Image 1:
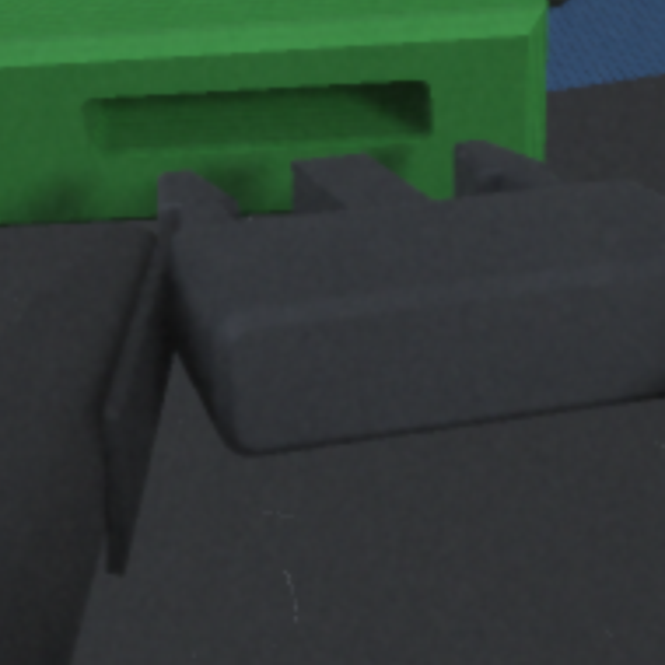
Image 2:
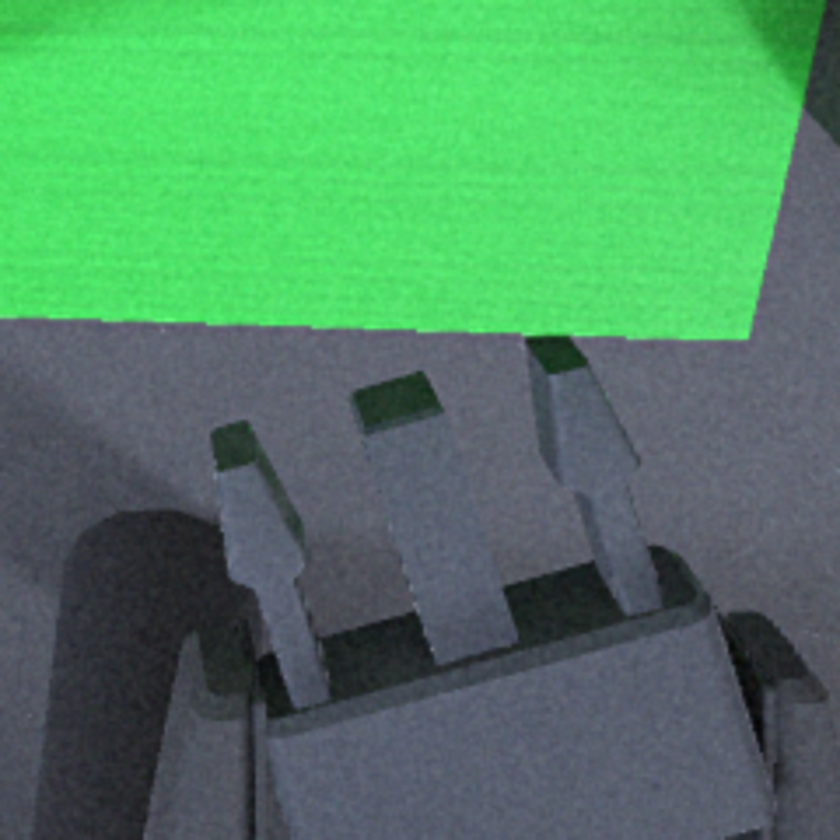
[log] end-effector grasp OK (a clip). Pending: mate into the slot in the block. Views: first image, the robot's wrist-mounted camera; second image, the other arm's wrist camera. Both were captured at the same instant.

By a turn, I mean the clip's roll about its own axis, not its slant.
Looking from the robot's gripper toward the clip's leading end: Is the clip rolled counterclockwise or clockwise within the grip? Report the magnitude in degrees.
3° counterclockwise
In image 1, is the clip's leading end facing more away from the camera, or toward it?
away
